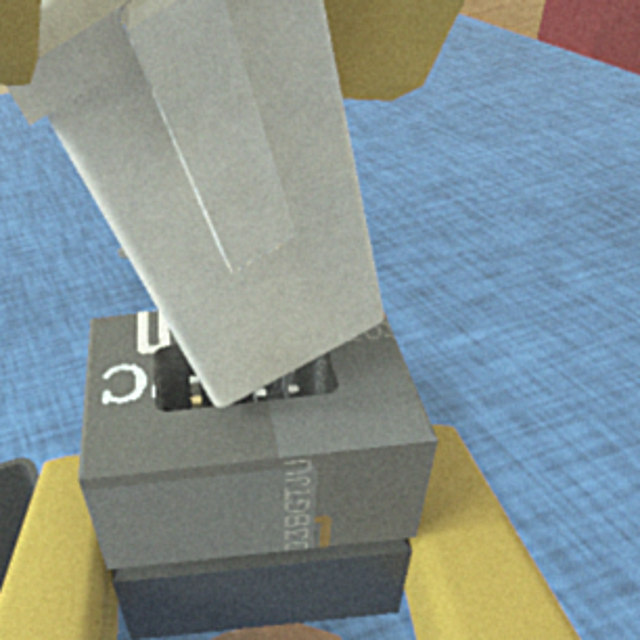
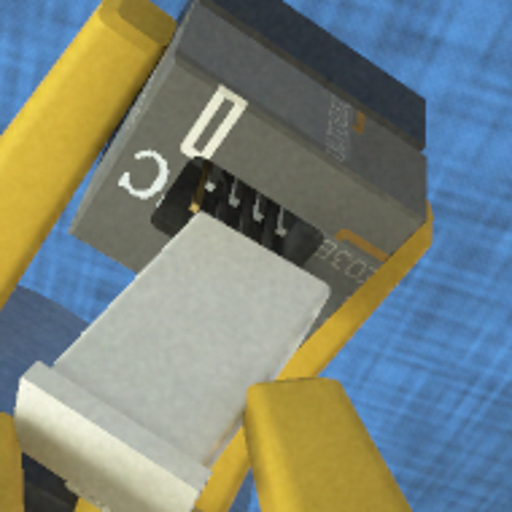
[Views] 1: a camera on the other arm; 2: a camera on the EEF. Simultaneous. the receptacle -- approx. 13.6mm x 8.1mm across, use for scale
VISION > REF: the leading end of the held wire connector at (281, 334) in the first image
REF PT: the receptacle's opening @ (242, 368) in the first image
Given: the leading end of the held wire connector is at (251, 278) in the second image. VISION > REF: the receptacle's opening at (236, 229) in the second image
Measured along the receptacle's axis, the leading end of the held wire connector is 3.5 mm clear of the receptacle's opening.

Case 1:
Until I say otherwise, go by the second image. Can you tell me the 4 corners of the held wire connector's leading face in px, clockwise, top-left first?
(199, 207), (335, 285), (299, 346), (176, 271)
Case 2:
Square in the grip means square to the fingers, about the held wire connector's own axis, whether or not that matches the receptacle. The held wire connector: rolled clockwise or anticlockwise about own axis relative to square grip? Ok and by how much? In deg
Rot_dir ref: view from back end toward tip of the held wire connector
19 degrees clockwise
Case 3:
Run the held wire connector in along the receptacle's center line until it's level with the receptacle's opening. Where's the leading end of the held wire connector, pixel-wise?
(255, 255)
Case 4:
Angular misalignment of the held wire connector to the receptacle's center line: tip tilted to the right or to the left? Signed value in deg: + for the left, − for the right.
-19
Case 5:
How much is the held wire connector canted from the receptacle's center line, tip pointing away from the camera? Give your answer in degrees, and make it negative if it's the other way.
-3
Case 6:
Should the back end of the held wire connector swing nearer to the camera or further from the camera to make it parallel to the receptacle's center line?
Nearer
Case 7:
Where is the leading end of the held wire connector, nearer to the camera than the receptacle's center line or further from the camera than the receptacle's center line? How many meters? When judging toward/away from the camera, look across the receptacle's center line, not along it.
0.0022 m further
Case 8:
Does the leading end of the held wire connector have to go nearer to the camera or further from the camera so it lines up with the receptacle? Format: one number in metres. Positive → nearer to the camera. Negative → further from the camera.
0.0022
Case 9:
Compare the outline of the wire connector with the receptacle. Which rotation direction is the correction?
Clockwise
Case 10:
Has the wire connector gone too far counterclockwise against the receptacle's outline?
Yes
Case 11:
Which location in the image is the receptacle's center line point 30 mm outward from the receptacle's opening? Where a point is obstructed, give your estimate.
(177, 481)
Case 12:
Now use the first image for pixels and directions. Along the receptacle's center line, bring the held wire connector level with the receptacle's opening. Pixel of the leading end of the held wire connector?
(281, 373)
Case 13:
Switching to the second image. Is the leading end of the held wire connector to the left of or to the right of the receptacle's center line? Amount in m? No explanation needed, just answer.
0.0022 m right
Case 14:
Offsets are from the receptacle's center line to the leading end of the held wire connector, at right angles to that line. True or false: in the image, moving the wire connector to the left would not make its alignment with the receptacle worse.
True
